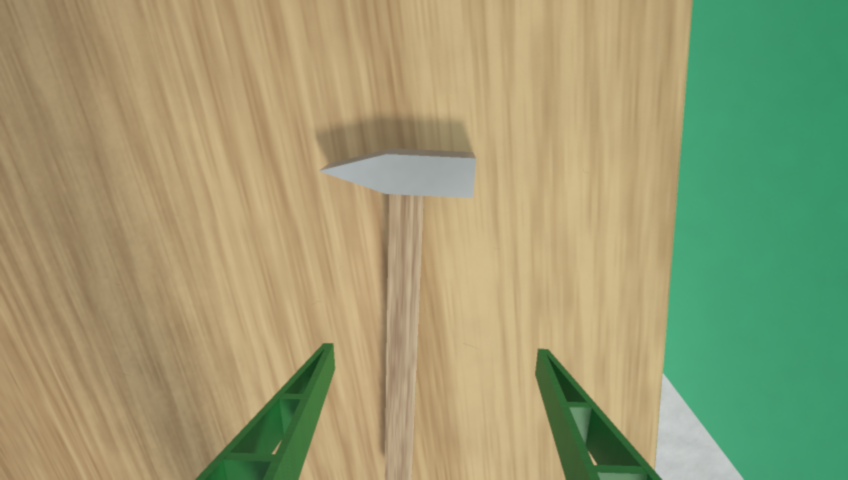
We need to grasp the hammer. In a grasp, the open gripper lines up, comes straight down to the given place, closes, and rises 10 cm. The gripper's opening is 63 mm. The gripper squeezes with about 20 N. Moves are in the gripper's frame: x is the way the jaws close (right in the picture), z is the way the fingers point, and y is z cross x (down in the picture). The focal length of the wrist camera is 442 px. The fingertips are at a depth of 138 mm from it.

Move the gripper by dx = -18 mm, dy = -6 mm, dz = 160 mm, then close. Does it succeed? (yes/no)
yes

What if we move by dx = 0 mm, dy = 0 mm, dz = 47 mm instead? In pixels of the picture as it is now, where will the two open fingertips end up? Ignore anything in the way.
(359, 289) and (512, 293)

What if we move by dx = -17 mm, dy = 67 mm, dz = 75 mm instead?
(342, 379) and (462, 382)

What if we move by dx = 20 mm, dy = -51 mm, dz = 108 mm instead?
(416, 144) and (542, 146)

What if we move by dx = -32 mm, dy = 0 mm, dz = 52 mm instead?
(287, 282) and (435, 285)
